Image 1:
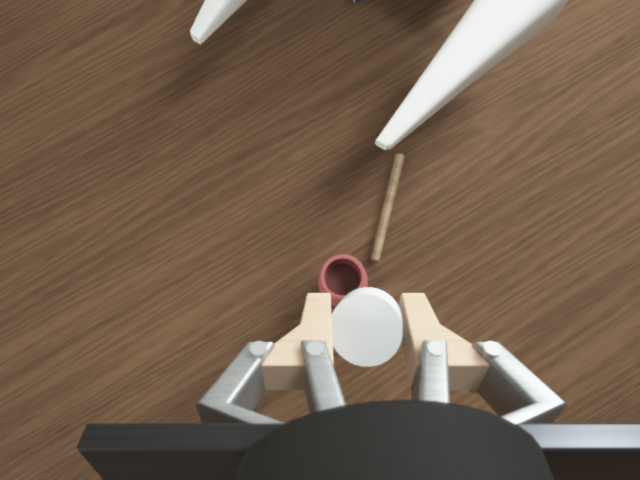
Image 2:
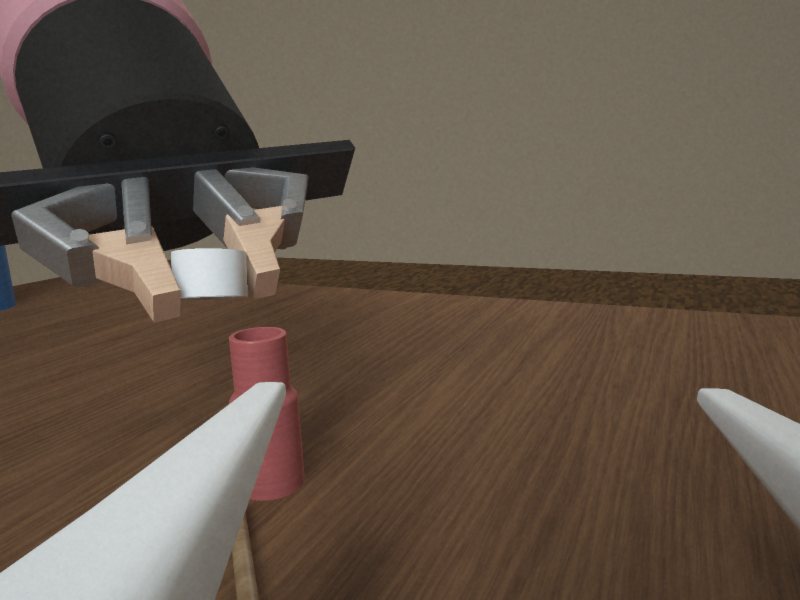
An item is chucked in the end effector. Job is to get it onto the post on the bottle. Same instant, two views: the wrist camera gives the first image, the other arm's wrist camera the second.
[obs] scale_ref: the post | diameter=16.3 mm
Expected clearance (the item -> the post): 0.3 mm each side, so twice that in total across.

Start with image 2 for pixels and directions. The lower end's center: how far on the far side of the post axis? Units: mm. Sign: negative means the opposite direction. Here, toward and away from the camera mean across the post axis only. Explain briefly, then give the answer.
Lower end at (210, 298), post at (257, 334)
Gap along the axis ≈ 9.3 mm
Pushed straight on, it lands at (213, 328)
Its miss has a component of 10.3 px to the far side
Scale that way ≈ 0.86 px/mm
Offset = 10.3 / 0.86 = 12.0 mm
Answer: 12.0
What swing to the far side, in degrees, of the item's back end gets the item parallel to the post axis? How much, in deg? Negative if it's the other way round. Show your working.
Lower end at (210, 298)
10 mm back along its center line: (209, 265)
If it were straight, that would be at (206, 265)
The difference has a component of 1.2 px to the far side
At about 0.51 px/mm, that's 1.2 / 0.51 = 2.4 mm
Its back end leans asin(2.4 / 10) = 14° that way, so its lower end points to the near side
Answer: -14
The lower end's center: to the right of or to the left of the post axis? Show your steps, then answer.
Lower end at (210, 298), post at (257, 334)
Gap along the axis ≈ 9.3 mm
Pushed straight on, it lands at (213, 328)
Its miss has a component of 43.1 px left
Scale that way ≈ 3.51 px/mm
Offset = 43.1 / 3.51 = 12.3 mm
Answer: left
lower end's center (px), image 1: (368, 320)
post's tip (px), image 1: (342, 276)
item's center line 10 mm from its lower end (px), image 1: (366, 327)
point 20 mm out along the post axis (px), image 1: (342, 270)
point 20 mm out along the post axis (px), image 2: (251, 265)
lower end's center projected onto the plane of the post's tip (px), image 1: (366, 319)
